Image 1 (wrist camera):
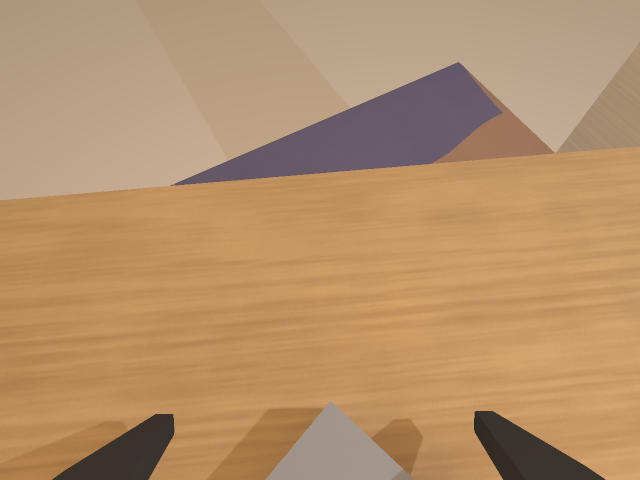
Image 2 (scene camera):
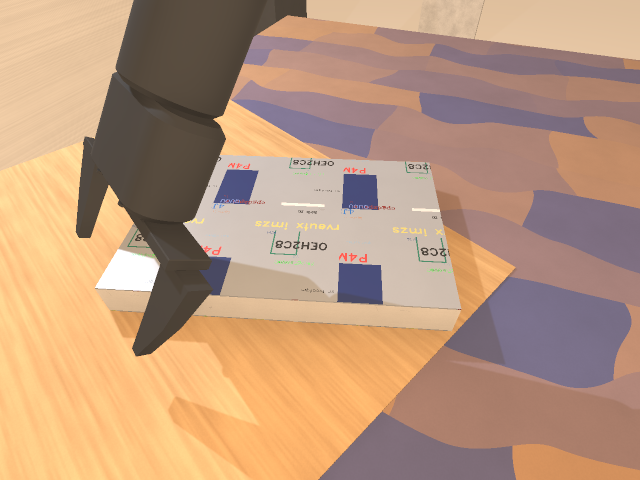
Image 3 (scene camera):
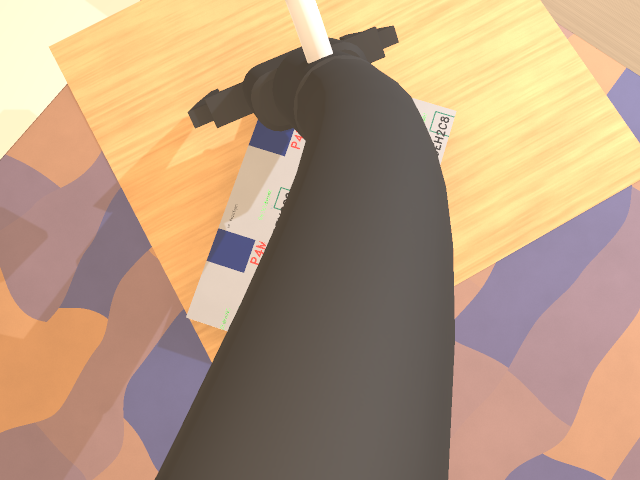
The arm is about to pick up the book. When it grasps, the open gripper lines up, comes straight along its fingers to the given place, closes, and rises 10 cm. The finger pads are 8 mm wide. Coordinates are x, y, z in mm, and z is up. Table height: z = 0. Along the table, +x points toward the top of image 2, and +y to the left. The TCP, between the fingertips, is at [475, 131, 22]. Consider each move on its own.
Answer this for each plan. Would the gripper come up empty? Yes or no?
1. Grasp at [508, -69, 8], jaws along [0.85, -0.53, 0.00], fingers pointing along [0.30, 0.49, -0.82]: Yes
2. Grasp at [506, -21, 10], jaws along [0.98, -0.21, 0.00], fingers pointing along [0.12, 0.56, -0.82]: Yes
